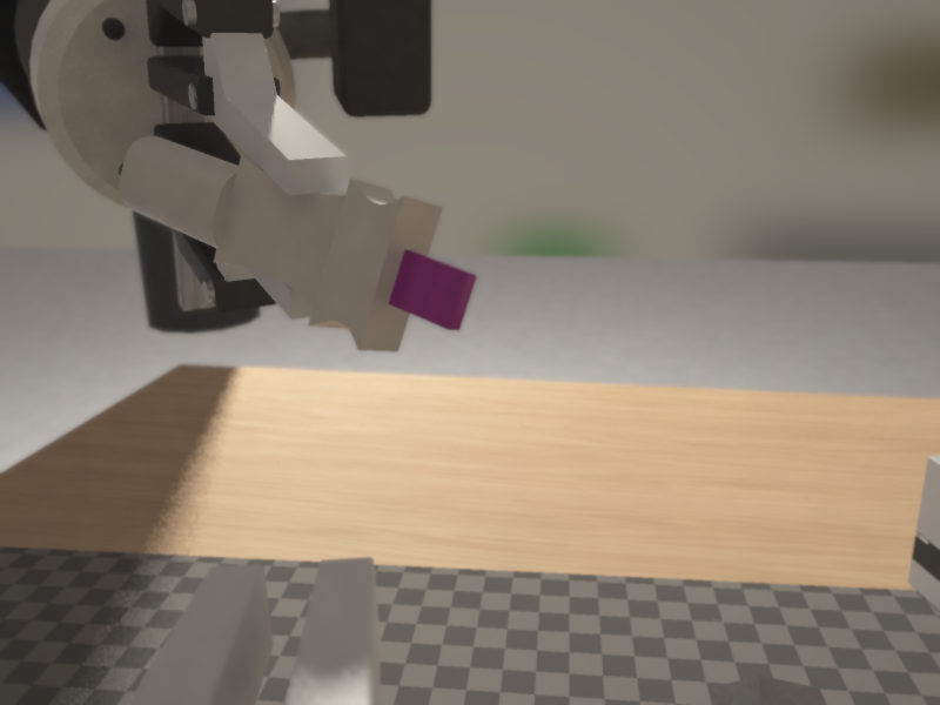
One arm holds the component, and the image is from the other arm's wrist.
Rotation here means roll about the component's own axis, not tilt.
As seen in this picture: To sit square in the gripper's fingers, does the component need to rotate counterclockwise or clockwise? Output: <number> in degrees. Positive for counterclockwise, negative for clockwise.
22
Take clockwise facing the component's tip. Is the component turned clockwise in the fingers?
yes
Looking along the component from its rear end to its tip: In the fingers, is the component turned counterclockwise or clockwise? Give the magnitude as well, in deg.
counterclockwise, 22°
